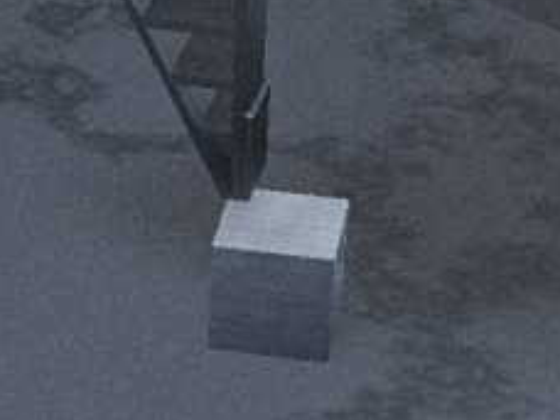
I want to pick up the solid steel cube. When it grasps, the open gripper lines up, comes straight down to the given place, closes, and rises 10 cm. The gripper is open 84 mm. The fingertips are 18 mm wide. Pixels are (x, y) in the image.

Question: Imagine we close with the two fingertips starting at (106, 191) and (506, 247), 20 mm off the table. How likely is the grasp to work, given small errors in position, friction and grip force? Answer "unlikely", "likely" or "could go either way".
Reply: likely
